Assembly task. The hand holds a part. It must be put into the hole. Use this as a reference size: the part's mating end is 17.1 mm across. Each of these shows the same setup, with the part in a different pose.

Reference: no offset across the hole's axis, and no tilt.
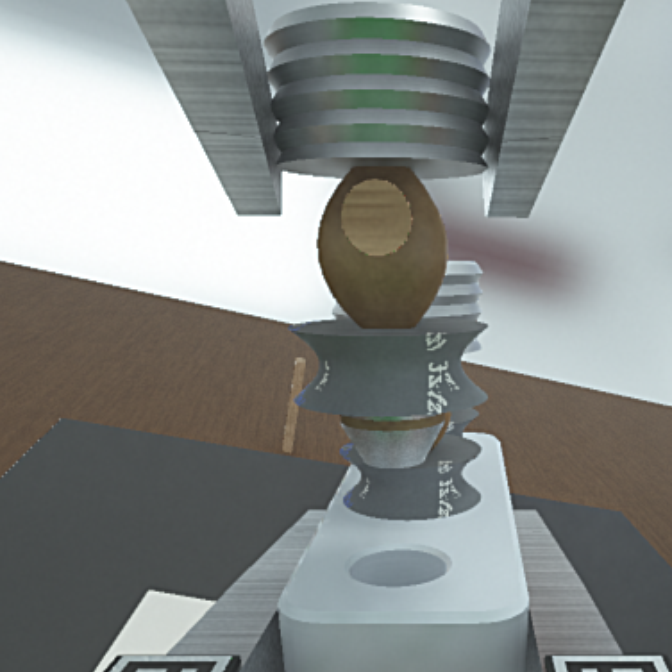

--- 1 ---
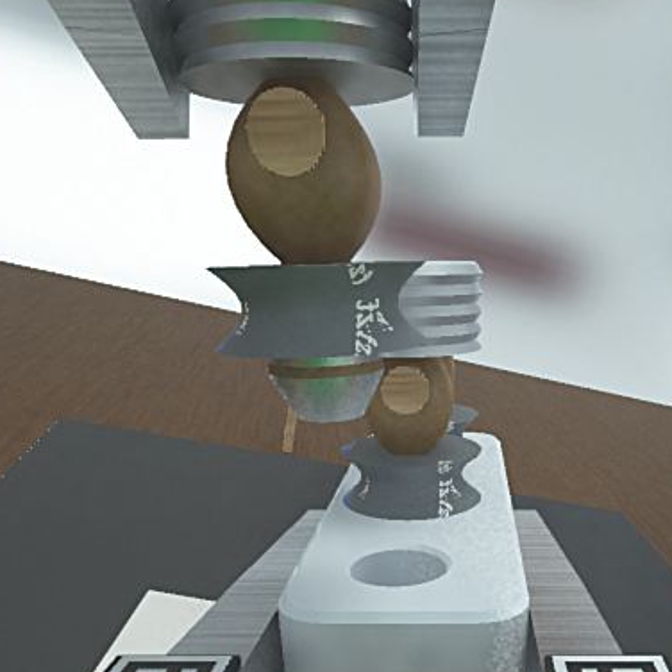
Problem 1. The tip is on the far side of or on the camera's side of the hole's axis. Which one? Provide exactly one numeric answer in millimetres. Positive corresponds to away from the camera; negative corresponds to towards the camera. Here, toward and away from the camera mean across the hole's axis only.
-5.7

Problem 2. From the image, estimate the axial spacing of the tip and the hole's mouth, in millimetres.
28.3
